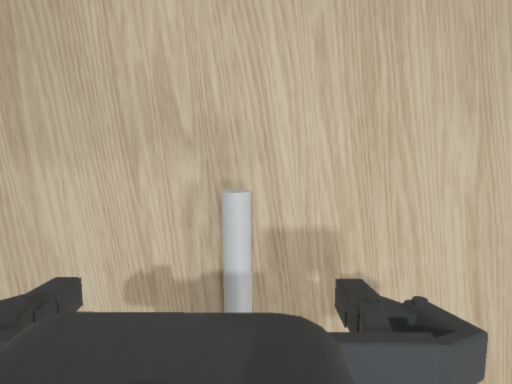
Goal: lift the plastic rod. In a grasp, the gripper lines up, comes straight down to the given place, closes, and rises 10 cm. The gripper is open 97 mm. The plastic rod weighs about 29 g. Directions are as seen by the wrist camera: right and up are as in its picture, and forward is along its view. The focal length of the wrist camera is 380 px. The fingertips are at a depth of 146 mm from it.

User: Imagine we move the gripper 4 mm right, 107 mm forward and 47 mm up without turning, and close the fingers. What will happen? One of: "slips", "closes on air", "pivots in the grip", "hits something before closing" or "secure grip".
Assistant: closes on air

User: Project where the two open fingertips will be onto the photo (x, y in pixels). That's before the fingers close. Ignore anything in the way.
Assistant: (162, 178) and (307, 178)

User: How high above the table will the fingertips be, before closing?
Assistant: 5 mm
